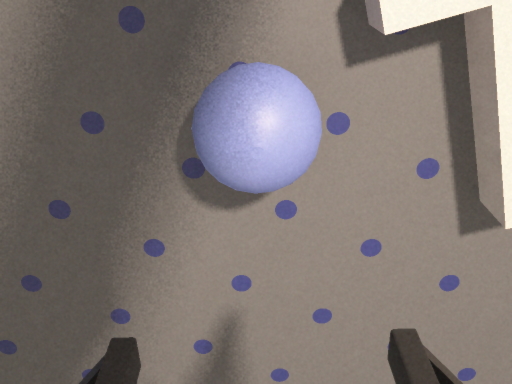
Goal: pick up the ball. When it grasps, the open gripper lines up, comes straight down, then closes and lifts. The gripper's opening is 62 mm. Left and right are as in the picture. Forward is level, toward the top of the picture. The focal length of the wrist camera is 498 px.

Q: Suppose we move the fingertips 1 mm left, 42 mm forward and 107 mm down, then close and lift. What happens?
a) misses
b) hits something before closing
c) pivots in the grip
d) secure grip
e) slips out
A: e
